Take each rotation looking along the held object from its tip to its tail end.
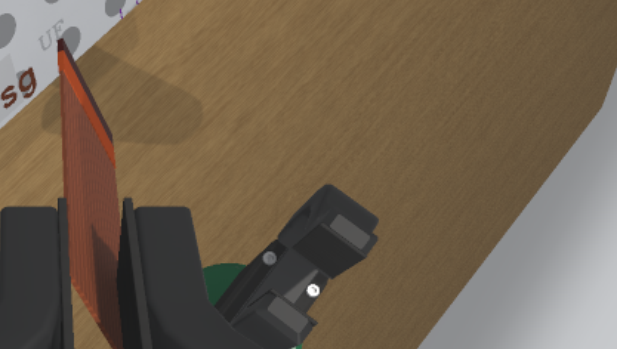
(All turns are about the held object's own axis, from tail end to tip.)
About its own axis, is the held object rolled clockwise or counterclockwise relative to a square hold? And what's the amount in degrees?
26° clockwise
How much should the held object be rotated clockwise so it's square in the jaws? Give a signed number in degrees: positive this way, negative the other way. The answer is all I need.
-26
